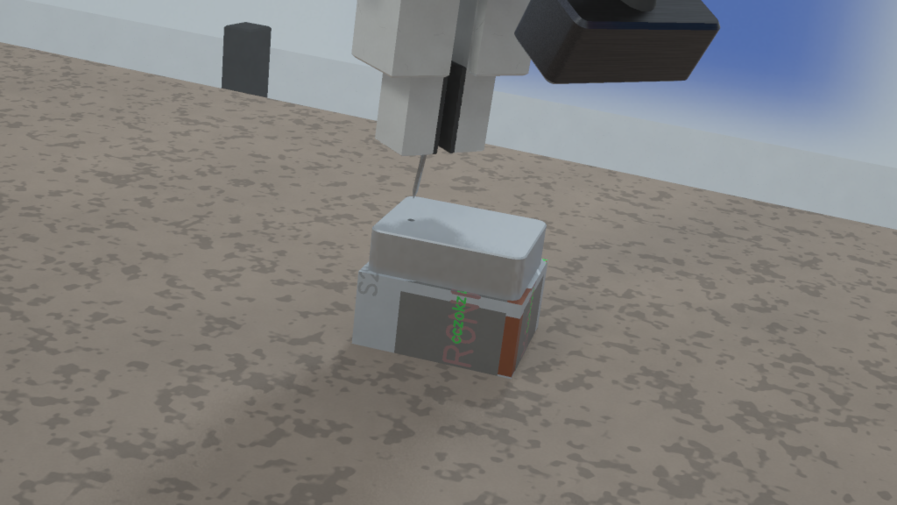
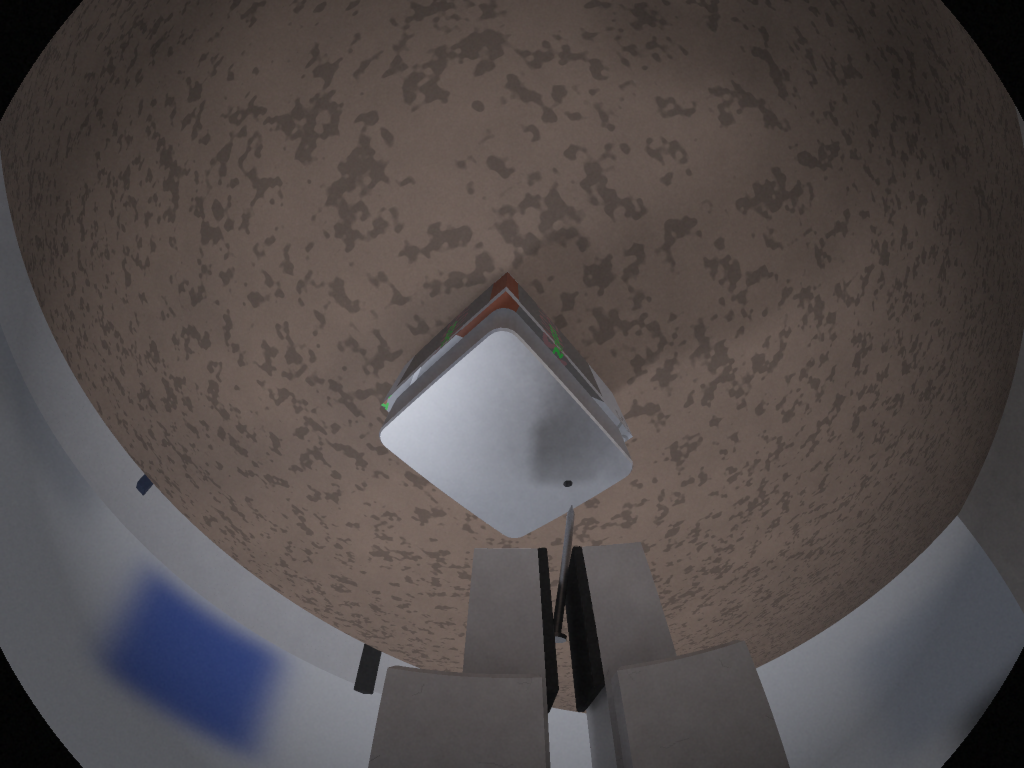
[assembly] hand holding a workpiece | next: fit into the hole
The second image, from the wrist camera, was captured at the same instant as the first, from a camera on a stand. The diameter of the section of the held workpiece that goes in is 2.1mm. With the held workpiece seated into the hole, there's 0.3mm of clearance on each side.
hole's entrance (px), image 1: (411, 220)
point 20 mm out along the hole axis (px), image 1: (416, 169)

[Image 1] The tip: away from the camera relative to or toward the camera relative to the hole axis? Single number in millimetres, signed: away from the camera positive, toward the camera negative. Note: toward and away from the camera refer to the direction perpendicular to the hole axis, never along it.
0
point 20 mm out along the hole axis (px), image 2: (577, 539)
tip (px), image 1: (413, 198)
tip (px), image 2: (571, 505)

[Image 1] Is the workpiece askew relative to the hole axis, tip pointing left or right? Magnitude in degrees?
left, 8 deg

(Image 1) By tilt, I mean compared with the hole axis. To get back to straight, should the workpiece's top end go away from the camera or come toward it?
Toward
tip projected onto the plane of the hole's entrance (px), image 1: (410, 220)
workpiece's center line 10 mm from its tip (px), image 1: (419, 172)
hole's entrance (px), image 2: (567, 483)
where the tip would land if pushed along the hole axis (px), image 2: (568, 483)
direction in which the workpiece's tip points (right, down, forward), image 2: [0.19, -0.50, 0.84]
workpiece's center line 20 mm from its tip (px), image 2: (564, 569)
